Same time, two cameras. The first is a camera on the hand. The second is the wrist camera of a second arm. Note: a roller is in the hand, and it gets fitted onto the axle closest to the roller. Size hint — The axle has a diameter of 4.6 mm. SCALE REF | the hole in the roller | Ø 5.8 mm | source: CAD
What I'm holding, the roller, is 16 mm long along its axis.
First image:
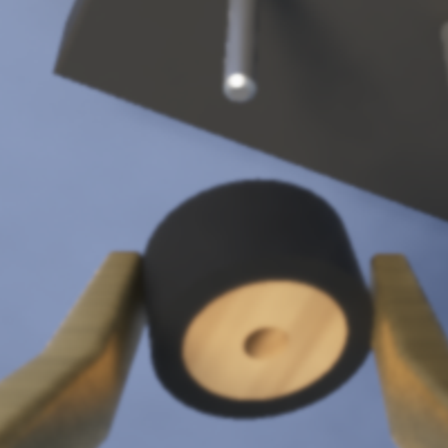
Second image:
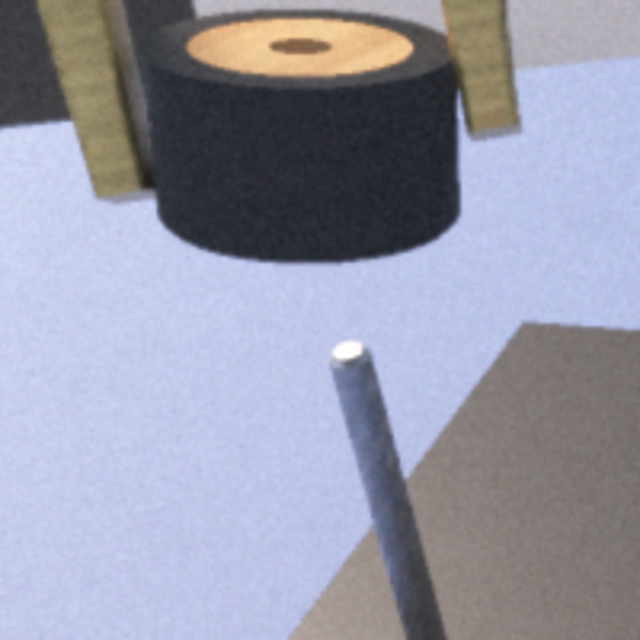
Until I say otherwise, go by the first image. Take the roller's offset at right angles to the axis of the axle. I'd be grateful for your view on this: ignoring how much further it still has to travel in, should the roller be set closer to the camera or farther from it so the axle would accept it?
closer
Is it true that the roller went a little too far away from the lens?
Yes
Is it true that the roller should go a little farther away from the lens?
No
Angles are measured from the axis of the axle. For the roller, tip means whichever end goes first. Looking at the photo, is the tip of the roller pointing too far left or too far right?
It's pointing too far left.
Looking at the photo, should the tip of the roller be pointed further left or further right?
It should be pointed further right.
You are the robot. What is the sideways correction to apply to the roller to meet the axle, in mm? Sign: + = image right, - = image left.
-2 mm
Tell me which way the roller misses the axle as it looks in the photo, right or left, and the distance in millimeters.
Right, 2 millimeters
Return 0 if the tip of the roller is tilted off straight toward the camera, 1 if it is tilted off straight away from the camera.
1
